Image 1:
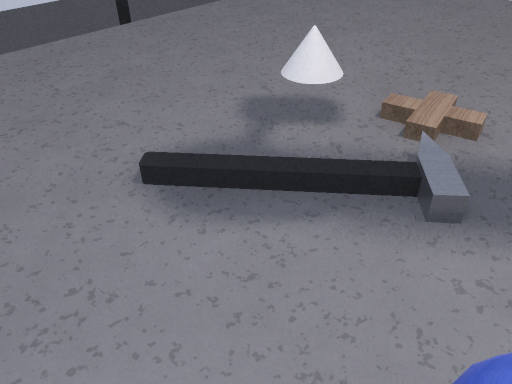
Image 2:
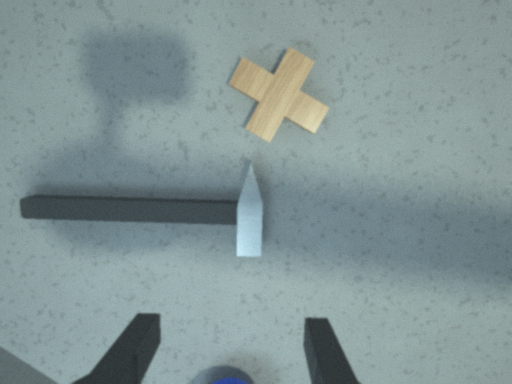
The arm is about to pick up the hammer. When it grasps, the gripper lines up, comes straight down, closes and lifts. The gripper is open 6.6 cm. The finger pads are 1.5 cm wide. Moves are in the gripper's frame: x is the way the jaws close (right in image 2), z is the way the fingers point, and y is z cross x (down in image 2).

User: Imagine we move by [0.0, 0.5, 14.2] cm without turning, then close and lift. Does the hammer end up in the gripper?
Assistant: No
